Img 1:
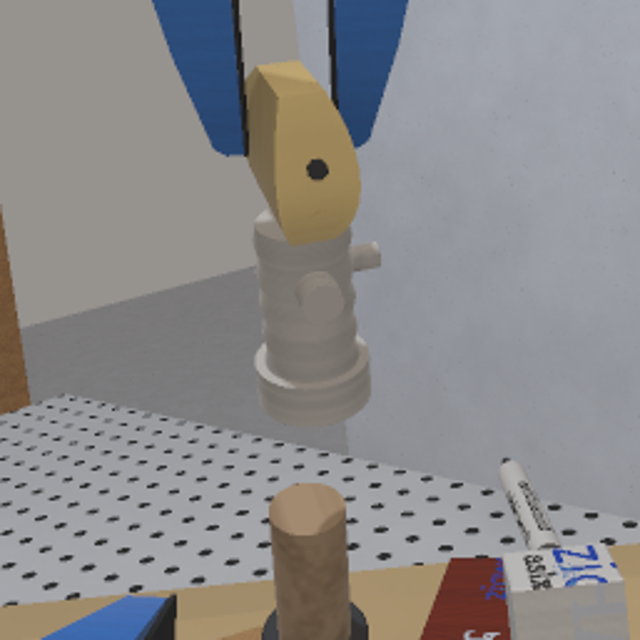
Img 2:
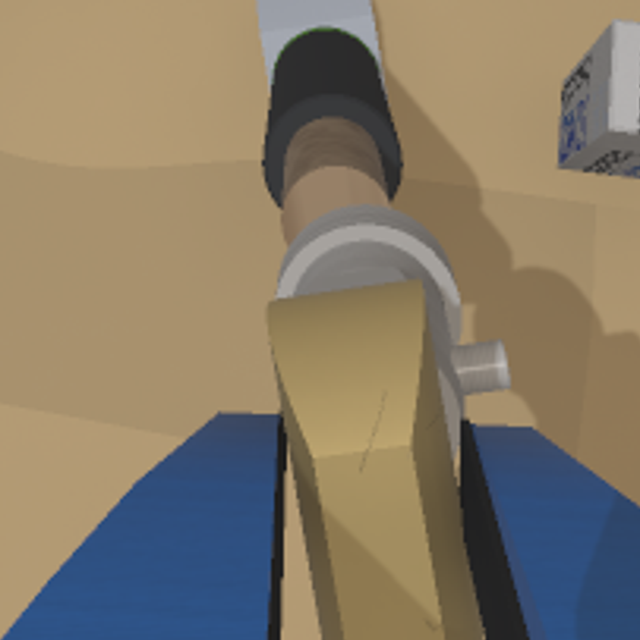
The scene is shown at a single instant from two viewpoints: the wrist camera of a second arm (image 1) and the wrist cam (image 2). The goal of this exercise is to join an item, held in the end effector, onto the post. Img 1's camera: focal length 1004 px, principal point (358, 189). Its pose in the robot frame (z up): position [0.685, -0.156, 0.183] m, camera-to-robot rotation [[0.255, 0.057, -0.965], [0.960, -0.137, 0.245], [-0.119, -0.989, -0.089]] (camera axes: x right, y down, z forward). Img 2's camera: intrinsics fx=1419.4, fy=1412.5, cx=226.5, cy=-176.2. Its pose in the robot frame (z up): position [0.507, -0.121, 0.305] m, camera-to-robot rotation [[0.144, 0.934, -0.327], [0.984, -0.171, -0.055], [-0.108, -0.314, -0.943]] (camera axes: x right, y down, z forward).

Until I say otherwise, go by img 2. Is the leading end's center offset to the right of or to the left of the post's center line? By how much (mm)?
3 mm right
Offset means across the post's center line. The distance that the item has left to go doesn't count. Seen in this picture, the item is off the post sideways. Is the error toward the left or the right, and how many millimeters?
Toward the right, 3 mm
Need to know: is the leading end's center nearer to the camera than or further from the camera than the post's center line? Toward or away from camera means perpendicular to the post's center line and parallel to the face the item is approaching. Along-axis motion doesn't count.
further
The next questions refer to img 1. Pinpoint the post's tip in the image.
(307, 508)
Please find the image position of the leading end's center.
(315, 393)
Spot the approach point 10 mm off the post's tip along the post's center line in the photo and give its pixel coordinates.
(304, 466)
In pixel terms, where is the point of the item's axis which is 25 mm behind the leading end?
(305, 274)
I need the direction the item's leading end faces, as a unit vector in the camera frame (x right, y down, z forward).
[0.05, 0.91, 0.40]
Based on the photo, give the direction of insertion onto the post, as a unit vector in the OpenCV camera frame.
[0.03, 0.92, 0.39]
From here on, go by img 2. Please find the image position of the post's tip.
(336, 221)
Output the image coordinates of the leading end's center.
(366, 291)
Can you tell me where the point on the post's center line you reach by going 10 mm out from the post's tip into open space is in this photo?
(338, 243)
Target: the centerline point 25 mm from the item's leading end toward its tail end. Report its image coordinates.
(371, 377)
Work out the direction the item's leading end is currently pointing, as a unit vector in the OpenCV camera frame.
[0.08, -0.01, 1.00]
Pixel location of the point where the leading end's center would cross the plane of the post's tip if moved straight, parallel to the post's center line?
(357, 226)
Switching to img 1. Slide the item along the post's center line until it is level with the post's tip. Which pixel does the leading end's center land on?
(321, 509)
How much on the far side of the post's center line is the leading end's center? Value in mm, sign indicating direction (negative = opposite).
-1
